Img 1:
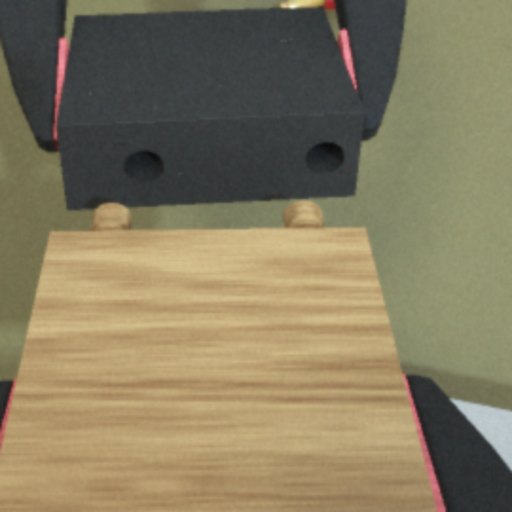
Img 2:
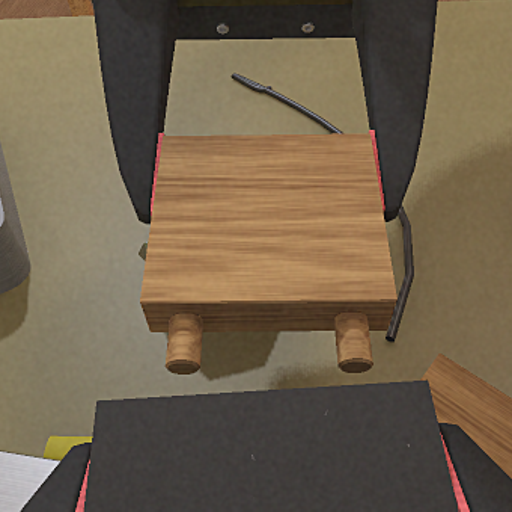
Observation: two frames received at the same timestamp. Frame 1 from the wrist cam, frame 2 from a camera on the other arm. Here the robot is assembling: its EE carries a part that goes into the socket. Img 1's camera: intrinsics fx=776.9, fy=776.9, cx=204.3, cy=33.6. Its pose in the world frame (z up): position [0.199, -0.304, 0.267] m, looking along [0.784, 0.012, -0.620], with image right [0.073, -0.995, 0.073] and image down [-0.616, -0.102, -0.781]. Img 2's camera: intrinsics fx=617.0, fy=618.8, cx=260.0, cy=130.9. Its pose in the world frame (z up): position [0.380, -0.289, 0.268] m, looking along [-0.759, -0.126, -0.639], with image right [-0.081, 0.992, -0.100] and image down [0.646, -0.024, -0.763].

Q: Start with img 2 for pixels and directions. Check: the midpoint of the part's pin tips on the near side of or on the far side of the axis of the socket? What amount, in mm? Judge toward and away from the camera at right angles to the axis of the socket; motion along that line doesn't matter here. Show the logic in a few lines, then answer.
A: Img 2: leading end at (269, 368), socket at (240, 412)
Img 1: leading end at (207, 214), socket at (234, 162)
Let g be the gap along the axis, d the offset away from img 2's camera, and s the offset to the right in img 2
s ≈ 6.9 mm
In img 2 it looks 9.0 mm out along the axis: 0.95 g - 0.31 d + 0.01 s = 9.0
In img 1 it looks 10.1 mm out along the axis: 0.65 g + 0.76 d - 0.09 s = 10.1
Solving: g = 10.9 mm, d = 4.7 mm
So: 4.7 mm to the far side

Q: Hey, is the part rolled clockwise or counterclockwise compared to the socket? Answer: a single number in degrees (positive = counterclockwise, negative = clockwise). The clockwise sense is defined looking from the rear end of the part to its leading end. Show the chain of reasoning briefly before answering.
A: Across its leading end, its midline runs from (165, 369) to (372, 367)
Matched to the socket, that would run from (165, 369) to (372, 367)
So it's rolled about 0°
So: 0

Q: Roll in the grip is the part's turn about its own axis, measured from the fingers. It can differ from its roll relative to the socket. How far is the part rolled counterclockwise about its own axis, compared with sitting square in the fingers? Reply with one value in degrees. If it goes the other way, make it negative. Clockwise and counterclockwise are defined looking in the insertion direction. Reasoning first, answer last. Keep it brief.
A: Across its leading end, its midline runs from (165, 369) to (372, 367)
Square in the fingers, that would run from (165, 369) to (372, 367)
So it's rolled about 0°
So: 0

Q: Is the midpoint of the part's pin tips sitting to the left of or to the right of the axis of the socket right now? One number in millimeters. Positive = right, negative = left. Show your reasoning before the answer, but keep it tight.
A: Leading end at (269, 368), socket at (240, 412)
Gap along the axis ≈ 11.0 mm
Pushed straight in, it lands at (272, 417)
Its miss has a component of 31.4 px right
Scale that way ≈ 4.54 px/mm
Offset = 31.4 / 4.54 = 6.9 mm
So: +6.9

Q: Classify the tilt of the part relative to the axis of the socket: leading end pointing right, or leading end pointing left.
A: Left

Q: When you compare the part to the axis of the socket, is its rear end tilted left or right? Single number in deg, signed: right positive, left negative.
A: +3
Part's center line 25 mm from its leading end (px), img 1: (208, 308)
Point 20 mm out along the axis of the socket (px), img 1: (244, 226)
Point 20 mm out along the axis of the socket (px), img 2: (237, 324)
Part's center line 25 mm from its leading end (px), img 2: (268, 272)
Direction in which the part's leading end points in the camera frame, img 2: [0.00, 0.74, -0.67]
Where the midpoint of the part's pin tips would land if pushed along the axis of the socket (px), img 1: (204, 180)

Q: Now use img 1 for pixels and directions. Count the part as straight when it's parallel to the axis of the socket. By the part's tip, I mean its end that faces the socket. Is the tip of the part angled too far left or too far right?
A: Too far right

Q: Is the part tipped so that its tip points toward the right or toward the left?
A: Its tip points toward the right.
